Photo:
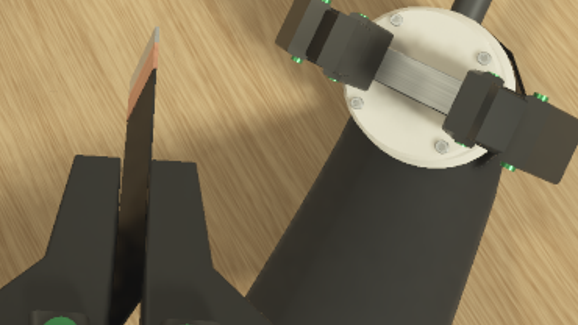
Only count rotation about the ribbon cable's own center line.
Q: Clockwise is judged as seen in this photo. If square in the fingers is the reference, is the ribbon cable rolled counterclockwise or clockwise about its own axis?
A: Clockwise

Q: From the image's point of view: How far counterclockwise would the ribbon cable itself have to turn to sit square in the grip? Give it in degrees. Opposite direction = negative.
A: 15
